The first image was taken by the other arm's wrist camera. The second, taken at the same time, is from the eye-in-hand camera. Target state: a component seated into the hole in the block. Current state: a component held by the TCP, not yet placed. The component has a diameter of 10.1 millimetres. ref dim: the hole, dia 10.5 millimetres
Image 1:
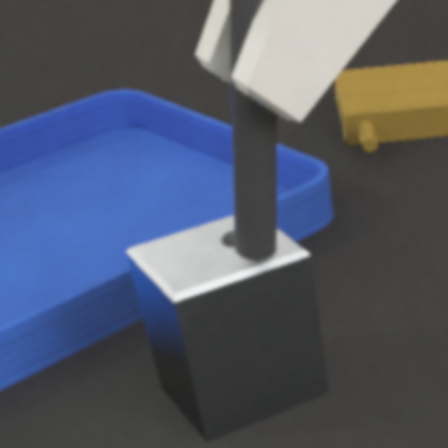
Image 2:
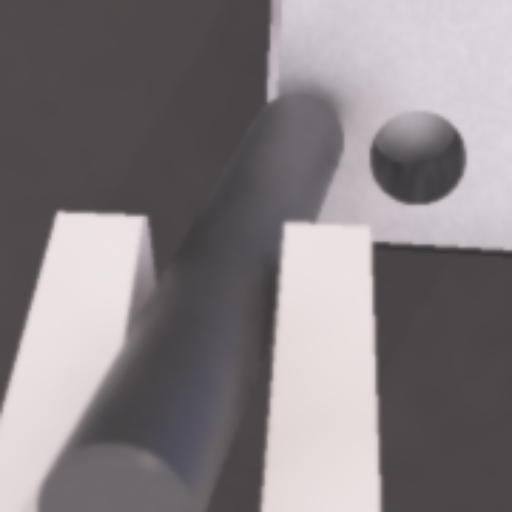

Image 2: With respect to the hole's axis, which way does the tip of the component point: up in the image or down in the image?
Up

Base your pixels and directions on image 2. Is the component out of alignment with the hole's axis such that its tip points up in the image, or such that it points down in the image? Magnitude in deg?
6° up

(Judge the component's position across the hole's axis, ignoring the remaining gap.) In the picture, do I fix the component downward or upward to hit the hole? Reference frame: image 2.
Fix it downward in the picture.

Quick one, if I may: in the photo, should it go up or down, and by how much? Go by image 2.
Down, 2.8 mm

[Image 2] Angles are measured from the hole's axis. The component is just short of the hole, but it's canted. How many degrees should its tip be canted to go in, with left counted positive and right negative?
+6°

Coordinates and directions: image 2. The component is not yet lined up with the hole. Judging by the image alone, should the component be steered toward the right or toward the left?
Toward the right

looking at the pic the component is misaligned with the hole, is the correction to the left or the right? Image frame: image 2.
to the right
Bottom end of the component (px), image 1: (255, 251)
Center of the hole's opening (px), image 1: (241, 238)
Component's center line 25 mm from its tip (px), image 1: (254, 154)
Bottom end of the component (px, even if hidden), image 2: (298, 138)
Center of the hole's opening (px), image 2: (417, 158)
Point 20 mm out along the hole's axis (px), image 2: (424, 204)
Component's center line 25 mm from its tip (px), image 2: (257, 221)
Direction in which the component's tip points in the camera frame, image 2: [0.10, -0.31, 0.95]
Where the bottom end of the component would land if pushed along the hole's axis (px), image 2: (299, 133)
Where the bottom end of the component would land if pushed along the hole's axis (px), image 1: (257, 260)
